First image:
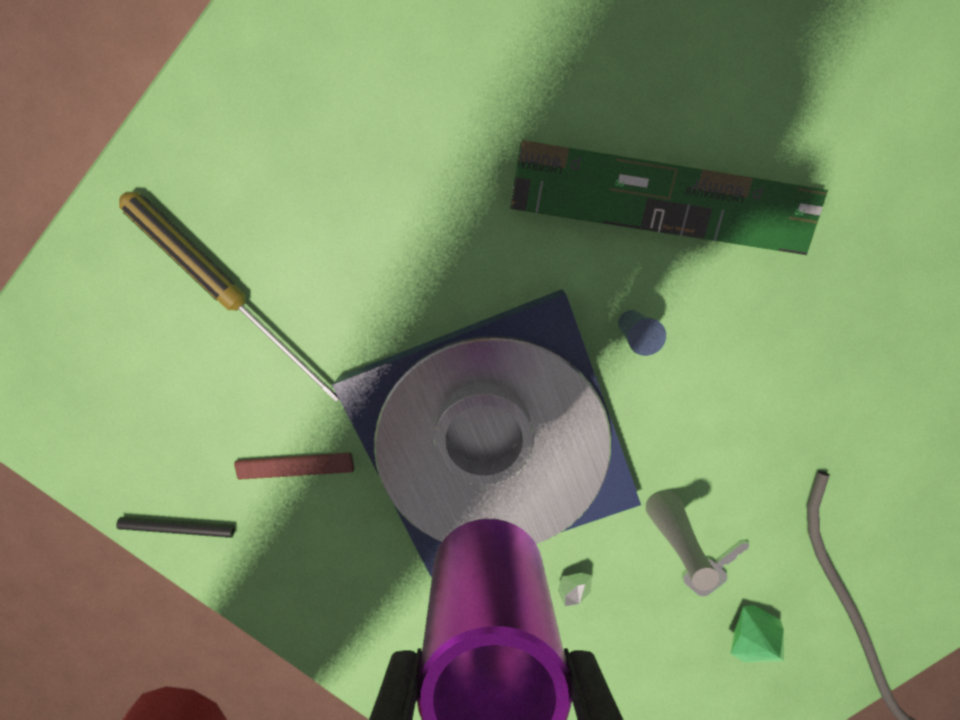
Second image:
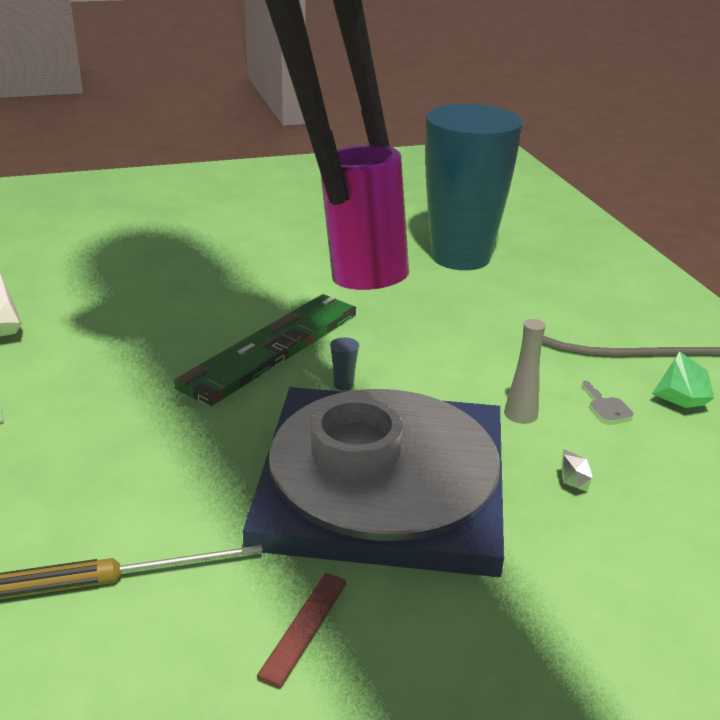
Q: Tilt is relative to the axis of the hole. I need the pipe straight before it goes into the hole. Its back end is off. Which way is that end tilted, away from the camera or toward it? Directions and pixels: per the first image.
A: Toward the camera.
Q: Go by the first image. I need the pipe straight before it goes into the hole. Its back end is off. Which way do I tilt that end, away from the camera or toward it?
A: Away from the camera.
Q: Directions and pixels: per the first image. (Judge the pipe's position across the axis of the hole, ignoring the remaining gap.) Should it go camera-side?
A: Yes.
